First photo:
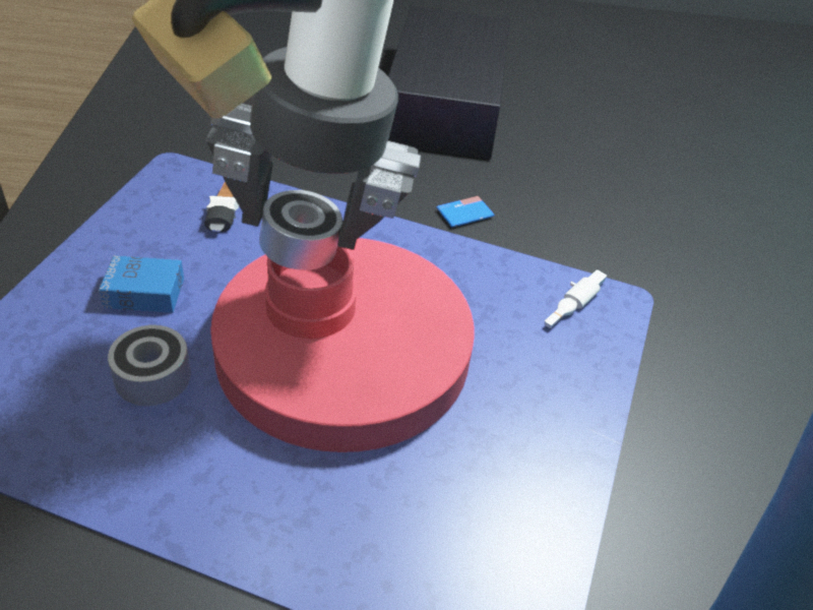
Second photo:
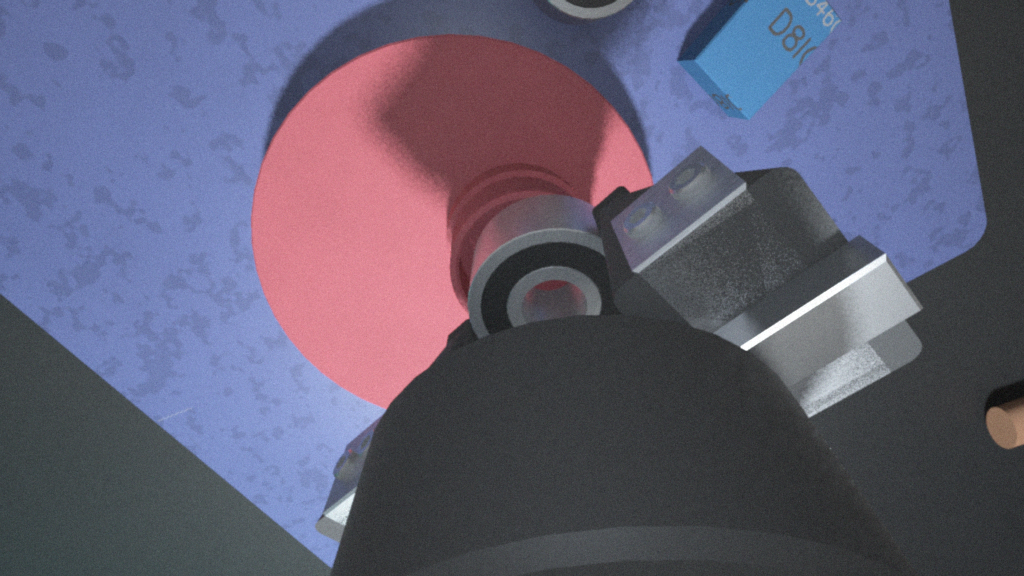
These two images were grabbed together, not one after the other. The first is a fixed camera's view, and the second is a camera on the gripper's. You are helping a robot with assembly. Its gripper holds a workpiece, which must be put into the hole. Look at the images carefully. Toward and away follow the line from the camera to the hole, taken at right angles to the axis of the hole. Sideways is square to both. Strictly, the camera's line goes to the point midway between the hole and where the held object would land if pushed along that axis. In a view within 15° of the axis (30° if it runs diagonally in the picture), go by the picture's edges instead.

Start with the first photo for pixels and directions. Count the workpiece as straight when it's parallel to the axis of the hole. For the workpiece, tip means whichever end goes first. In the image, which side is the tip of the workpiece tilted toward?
Left
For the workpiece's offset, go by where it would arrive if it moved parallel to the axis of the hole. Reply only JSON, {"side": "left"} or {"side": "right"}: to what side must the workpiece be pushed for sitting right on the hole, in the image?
{"side": "right"}
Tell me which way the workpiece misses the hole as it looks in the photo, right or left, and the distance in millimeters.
Left, 7 millimeters
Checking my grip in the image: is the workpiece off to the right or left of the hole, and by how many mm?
Left, 7 mm
